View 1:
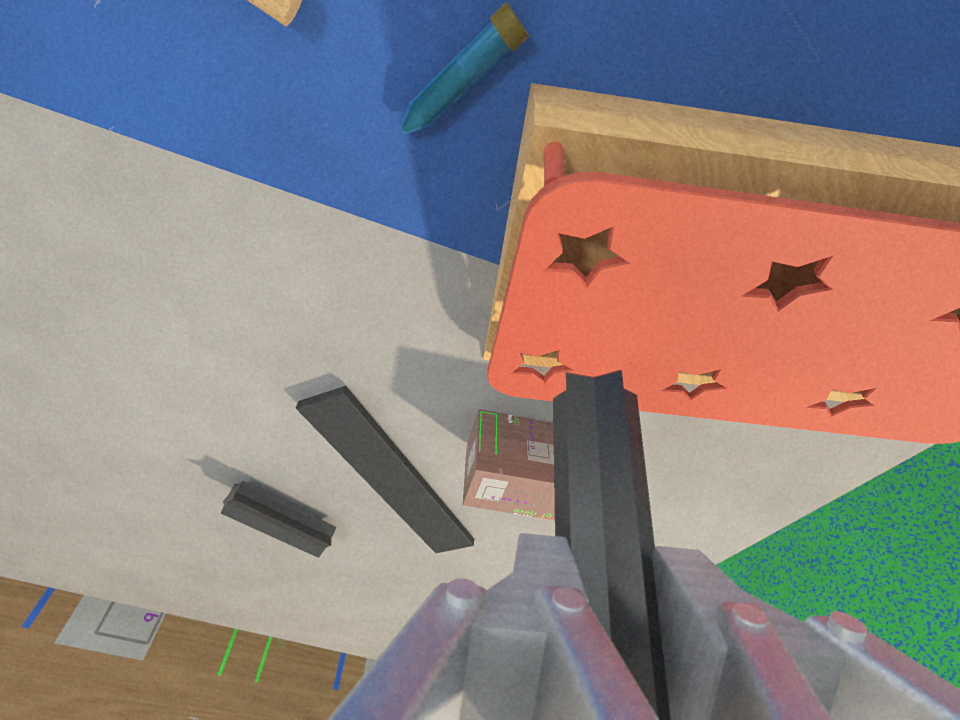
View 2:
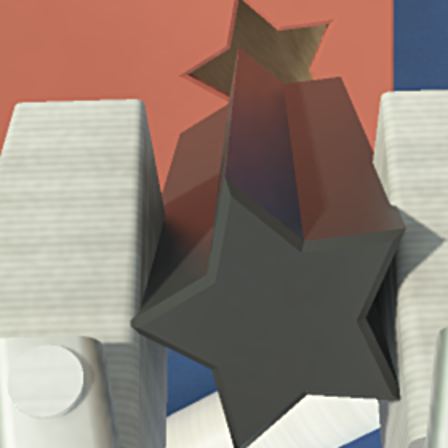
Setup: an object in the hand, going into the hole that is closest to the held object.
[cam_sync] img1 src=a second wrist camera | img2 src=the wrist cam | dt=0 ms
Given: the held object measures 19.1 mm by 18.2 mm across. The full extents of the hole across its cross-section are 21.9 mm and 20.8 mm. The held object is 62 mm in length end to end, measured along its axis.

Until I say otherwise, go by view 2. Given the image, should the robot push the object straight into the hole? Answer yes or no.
Yes. It's lined up and straight, so slide it straight in.
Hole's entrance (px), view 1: (585, 257)
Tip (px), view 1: (593, 387)
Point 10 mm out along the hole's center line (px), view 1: (587, 285)
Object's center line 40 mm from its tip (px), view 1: (606, 575)
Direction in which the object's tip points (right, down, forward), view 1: [0.06, -0.84, 0.54]
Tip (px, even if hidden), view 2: (269, 129)
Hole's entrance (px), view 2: (266, 73)
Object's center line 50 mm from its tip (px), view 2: (276, 265)
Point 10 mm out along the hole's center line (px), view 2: (266, 84)
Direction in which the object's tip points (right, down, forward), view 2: [-0.02, -0.28, 0.96]
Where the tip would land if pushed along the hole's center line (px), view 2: (265, 73)
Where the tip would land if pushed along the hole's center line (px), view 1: (585, 257)
